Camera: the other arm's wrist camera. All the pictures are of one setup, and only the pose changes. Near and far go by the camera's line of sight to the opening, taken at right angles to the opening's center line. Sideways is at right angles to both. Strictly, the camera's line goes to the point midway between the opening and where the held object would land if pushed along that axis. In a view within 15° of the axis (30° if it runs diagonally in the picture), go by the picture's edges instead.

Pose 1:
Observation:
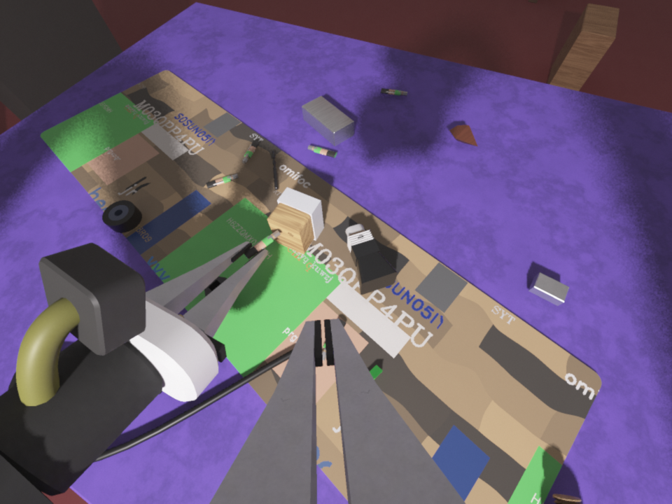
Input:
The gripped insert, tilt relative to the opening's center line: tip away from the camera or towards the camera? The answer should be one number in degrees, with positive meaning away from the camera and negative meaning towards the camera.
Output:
-11.0

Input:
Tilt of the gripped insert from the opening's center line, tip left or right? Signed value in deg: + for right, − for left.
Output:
+18.3

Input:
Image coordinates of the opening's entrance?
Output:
[290, 234]

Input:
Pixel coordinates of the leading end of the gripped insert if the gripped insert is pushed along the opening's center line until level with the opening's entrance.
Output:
[280, 229]

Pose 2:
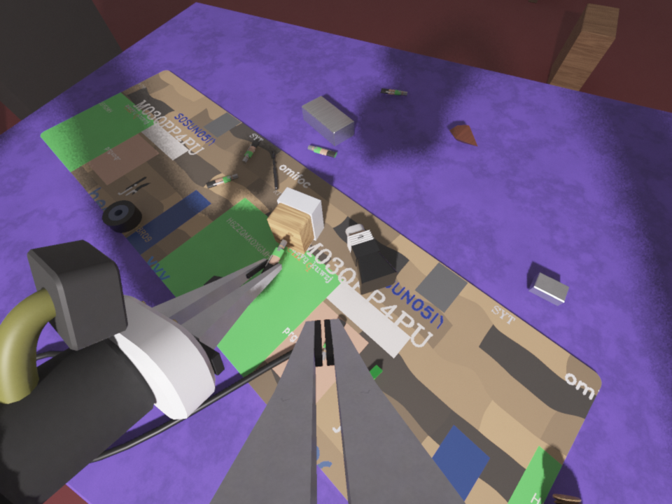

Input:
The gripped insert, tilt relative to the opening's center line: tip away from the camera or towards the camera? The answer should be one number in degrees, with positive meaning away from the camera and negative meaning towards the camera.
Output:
+2.1

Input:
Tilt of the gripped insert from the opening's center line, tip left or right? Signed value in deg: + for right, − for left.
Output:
-4.5

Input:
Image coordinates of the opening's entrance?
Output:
[290, 234]

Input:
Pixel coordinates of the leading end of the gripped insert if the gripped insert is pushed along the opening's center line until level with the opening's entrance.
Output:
[290, 233]

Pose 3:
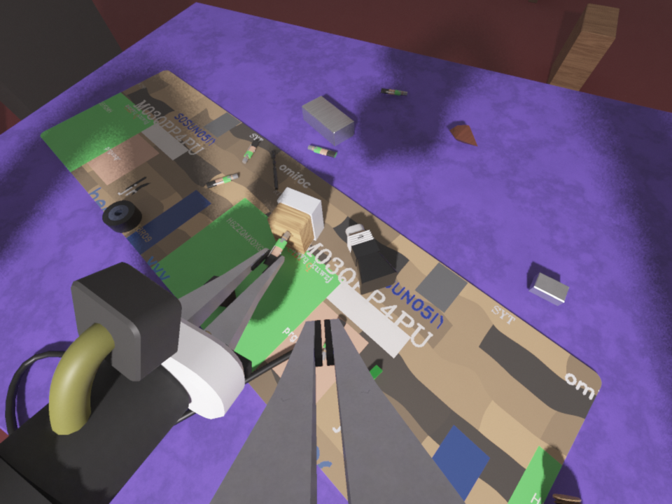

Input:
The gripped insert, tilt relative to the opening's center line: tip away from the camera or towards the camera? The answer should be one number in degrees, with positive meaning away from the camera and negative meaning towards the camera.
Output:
-0.9

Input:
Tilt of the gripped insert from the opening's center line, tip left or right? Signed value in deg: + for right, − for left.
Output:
-1.8

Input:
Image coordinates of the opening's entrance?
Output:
[290, 234]

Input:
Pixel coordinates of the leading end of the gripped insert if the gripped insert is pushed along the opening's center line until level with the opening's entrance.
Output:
[288, 231]

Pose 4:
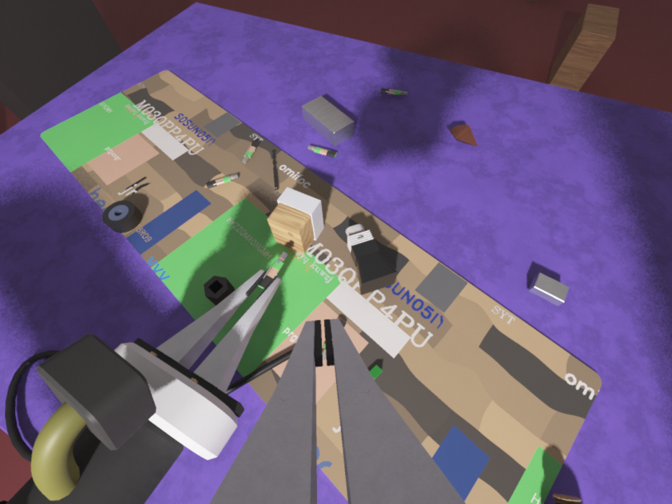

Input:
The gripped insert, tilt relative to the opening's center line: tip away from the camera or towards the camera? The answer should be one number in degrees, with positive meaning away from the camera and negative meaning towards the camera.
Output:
0.0

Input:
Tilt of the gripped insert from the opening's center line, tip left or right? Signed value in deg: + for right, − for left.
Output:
0.0

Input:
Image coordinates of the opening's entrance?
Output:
[290, 234]

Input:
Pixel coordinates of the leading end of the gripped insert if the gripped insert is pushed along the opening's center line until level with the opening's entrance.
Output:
[296, 236]

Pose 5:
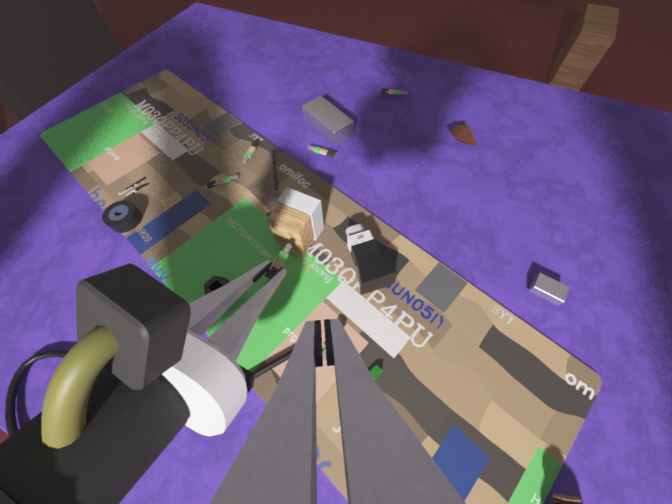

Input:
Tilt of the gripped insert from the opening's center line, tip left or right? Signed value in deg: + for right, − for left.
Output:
-2.1

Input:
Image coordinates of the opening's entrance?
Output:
[290, 234]

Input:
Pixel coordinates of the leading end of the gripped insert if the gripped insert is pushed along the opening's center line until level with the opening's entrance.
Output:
[295, 236]

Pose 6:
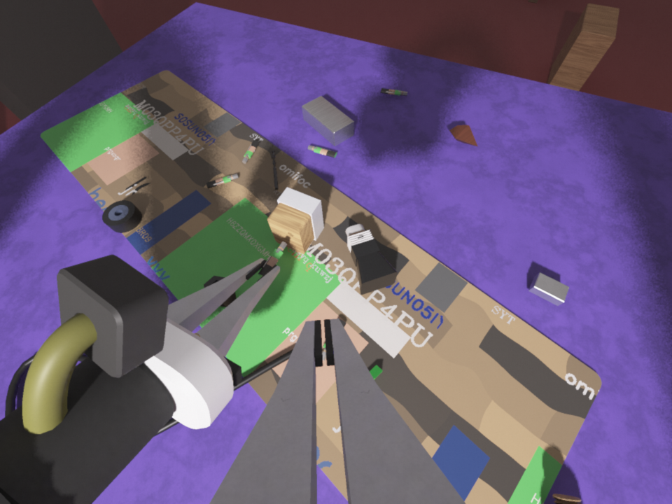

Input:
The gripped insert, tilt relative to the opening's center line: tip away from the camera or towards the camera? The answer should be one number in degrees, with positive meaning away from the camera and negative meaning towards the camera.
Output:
0.0

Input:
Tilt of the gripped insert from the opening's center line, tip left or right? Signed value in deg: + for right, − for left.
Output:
0.0

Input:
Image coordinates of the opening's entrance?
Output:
[290, 234]

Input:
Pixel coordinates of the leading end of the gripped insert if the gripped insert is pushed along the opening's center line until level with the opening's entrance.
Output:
[290, 234]

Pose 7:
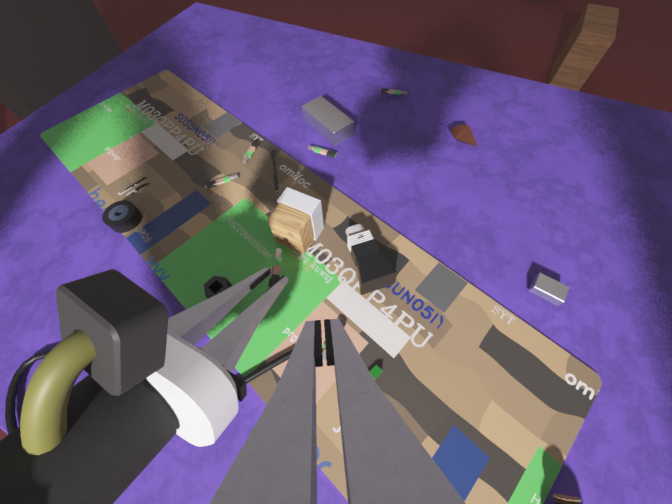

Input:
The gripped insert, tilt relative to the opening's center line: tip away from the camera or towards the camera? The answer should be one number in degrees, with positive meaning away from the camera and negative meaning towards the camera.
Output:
+11.1

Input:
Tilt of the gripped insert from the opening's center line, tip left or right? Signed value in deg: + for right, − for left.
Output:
-22.5

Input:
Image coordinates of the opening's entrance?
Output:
[290, 234]

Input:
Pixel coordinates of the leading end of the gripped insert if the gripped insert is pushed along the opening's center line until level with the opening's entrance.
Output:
[289, 234]

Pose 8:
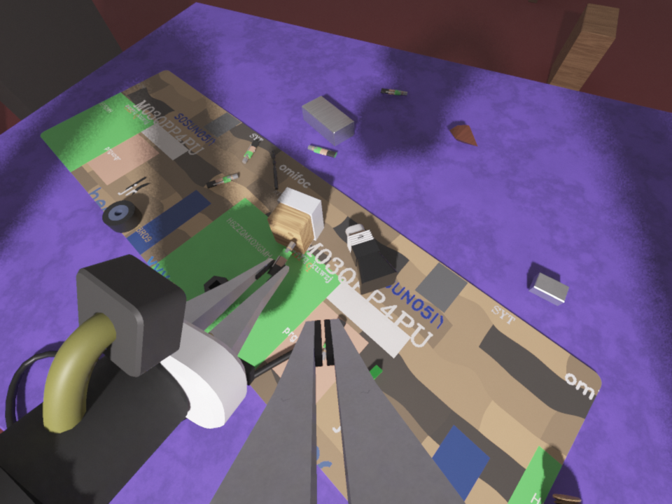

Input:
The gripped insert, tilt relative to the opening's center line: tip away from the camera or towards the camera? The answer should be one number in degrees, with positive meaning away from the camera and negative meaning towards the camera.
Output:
0.0

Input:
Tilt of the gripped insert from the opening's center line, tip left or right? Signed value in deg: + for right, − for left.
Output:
0.0

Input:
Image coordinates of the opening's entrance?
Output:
[290, 234]

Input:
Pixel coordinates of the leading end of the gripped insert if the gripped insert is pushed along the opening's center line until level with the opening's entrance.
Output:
[296, 237]
